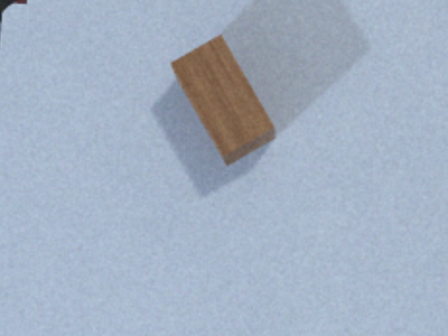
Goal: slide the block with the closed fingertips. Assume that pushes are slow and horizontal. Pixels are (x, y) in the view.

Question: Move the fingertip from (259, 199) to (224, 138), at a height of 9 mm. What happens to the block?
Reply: It slides, and turns clockwise by about 10° (seen from above).
